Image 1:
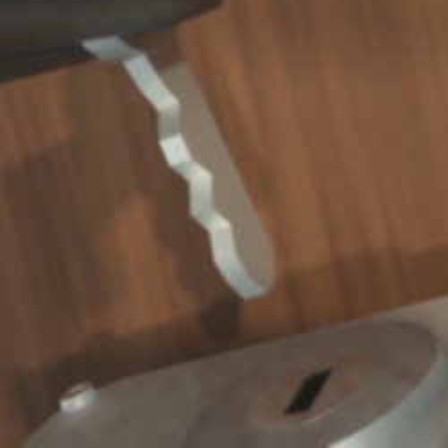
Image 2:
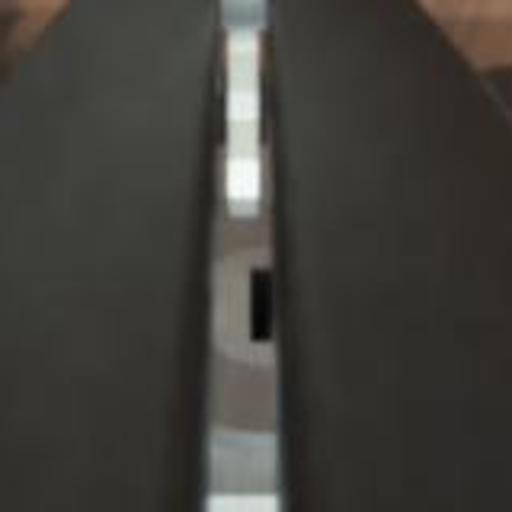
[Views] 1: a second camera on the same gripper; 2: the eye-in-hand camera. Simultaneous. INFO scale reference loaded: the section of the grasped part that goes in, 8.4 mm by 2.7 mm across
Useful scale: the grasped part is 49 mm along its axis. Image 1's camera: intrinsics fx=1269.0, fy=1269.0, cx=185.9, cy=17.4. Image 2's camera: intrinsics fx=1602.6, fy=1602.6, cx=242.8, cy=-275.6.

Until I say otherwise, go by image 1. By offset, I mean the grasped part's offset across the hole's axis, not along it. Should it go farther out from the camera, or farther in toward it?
Farther in toward the camera, 4.3 mm.

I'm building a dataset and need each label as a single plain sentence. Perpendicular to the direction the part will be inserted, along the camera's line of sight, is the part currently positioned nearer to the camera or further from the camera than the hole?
It is positioned further from the camera.
